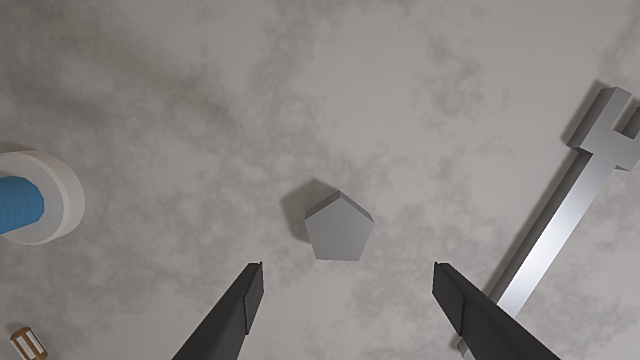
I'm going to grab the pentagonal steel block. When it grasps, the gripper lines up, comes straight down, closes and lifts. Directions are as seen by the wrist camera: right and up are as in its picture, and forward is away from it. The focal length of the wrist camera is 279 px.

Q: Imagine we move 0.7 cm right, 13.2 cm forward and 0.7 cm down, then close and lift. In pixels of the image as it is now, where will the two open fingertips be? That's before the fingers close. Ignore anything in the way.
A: (298, 236) and (383, 236)

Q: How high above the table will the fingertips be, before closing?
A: 1.4 cm

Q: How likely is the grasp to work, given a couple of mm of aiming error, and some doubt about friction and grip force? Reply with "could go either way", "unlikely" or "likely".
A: likely
